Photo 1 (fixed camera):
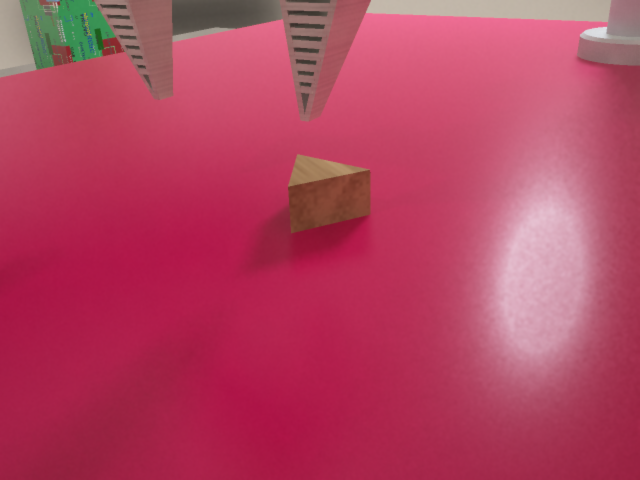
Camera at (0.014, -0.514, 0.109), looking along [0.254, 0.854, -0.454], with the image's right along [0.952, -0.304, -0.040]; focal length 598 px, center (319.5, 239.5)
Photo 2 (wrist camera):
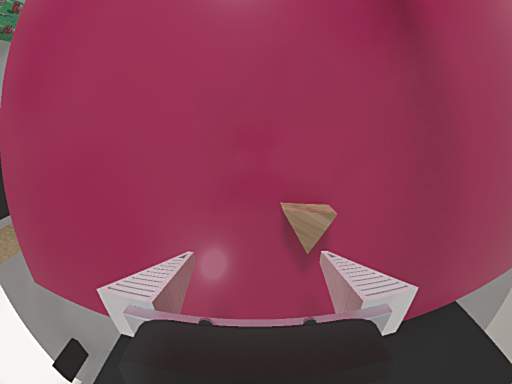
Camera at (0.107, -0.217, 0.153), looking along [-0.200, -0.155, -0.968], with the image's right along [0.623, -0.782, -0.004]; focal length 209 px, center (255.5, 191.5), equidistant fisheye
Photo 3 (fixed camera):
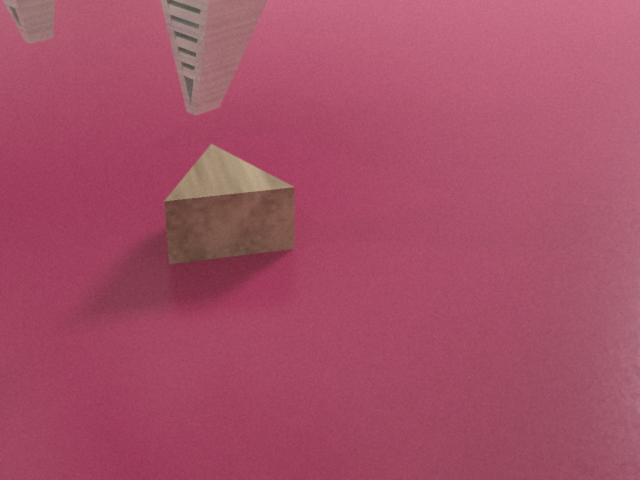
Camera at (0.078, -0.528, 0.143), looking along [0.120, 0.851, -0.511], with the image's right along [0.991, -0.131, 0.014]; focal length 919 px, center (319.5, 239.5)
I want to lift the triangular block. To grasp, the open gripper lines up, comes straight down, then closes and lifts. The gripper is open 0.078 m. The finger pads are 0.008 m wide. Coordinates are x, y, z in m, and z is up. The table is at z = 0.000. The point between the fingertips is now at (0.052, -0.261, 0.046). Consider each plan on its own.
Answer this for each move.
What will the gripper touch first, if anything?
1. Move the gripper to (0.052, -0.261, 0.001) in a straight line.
The triangular block
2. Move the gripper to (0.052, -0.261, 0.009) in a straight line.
The triangular block
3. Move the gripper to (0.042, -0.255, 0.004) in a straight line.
The triangular block
